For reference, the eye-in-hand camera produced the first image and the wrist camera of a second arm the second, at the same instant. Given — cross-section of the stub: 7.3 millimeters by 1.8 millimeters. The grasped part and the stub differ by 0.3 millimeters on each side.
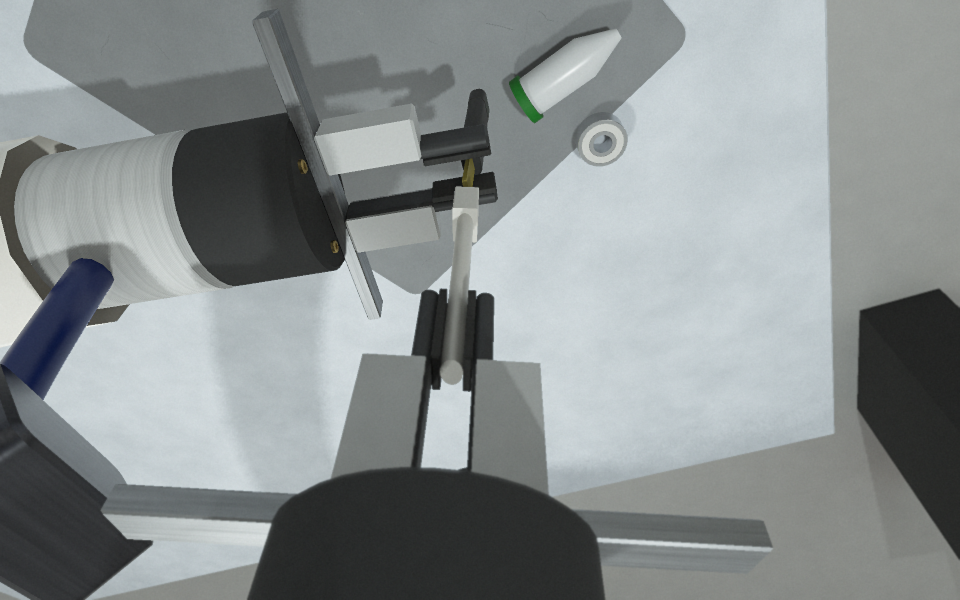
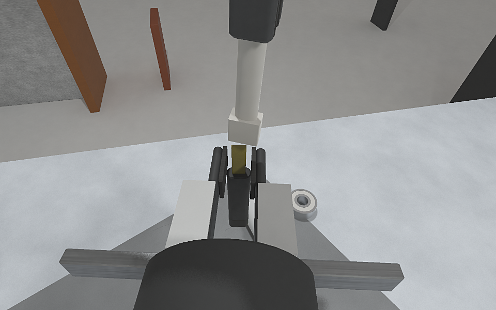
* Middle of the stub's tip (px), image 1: (466, 189)
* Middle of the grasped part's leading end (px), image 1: (466, 203)
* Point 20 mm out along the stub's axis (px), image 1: (461, 219)
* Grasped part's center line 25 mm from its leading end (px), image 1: (462, 247)
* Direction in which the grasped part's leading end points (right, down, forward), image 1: [0.04, -0.68, 0.73]
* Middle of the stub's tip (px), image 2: (238, 146)
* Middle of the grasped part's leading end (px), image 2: (244, 137)
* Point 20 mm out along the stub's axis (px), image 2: (239, 114)
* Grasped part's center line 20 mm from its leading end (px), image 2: (247, 103)
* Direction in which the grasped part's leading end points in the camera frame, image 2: [-0.06, 0.65, 0.76]
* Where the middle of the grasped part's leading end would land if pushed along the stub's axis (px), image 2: (244, 146)
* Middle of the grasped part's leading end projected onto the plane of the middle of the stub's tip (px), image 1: (468, 195)
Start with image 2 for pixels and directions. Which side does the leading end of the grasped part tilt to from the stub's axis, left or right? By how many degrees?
2.4° left
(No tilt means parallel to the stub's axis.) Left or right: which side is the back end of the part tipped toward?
Right
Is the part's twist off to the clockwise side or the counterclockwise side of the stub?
clockwise
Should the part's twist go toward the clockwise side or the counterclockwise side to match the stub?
counterclockwise
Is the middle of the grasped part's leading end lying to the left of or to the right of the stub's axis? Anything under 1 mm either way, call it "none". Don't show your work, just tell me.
Right
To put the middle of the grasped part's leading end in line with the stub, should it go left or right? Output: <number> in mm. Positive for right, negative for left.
-2.4
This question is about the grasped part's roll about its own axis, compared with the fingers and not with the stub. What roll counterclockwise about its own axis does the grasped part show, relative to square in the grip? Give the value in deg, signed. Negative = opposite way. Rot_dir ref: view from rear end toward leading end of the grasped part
+1.0
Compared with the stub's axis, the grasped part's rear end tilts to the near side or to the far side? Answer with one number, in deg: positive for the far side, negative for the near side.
+1.0
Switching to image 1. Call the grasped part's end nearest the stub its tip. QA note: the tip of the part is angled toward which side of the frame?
Left
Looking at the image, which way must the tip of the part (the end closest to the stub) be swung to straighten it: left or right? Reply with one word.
right
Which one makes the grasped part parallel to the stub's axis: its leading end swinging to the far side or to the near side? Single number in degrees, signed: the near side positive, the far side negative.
-1.9
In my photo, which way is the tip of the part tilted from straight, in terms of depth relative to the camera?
Toward the camera
